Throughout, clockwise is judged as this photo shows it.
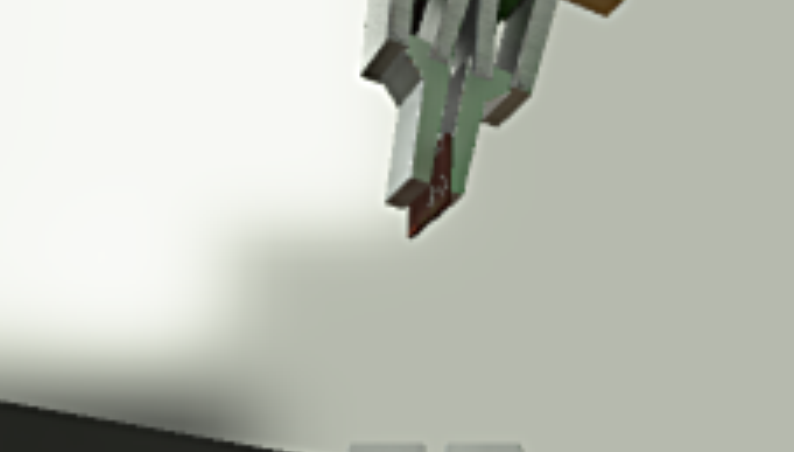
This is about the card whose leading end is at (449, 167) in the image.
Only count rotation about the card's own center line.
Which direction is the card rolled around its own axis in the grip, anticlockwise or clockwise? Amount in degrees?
9.5° anticlockwise
